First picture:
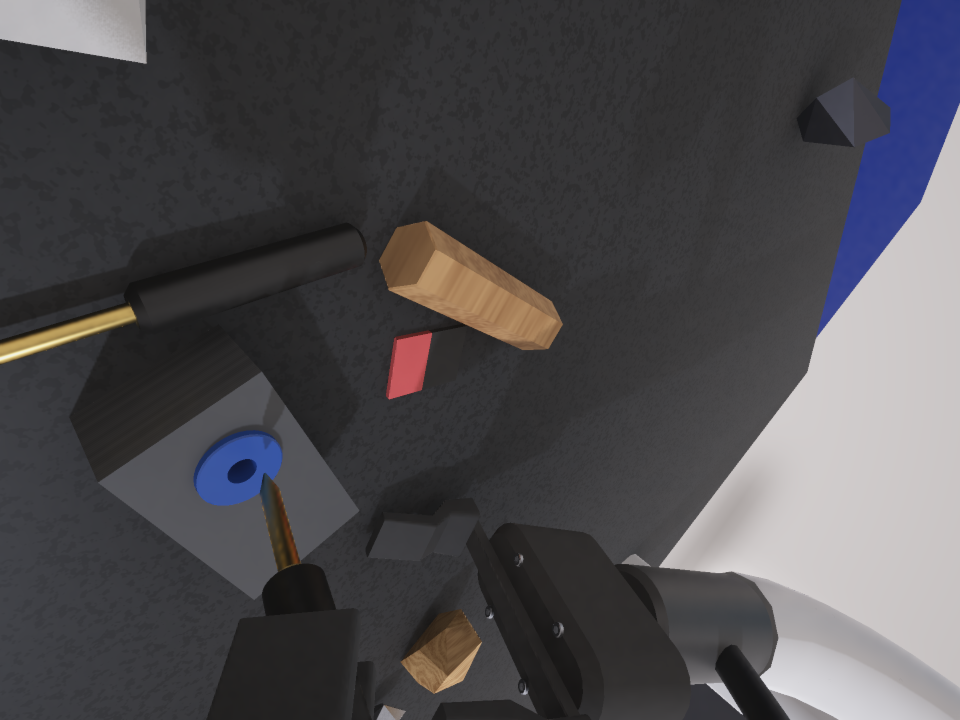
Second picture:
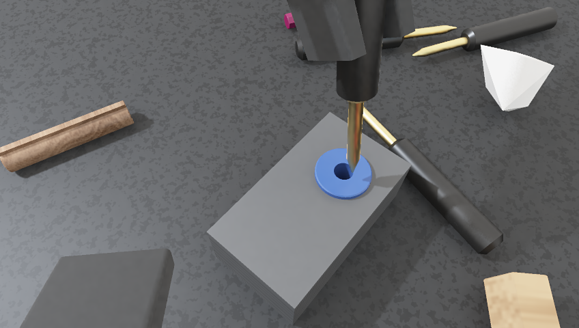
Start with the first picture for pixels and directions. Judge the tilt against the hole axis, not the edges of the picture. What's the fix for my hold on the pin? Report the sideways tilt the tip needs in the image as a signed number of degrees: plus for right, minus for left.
-13°

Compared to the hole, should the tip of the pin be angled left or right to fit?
Left.

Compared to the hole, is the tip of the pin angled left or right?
Right.

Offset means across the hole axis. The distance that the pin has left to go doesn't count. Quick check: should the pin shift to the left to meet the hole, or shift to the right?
It should shift to the left.

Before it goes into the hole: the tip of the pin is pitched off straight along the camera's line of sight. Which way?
Away from the lens
